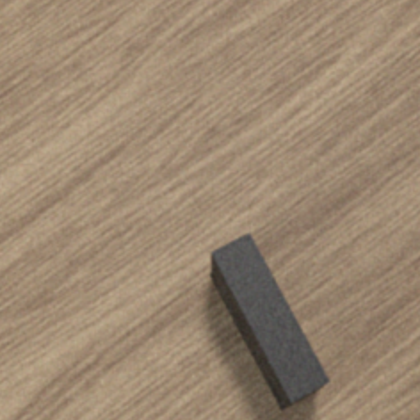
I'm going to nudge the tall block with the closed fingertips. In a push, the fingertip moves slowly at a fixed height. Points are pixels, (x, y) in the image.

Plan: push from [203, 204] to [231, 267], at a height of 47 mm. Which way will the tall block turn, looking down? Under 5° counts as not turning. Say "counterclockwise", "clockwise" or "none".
none
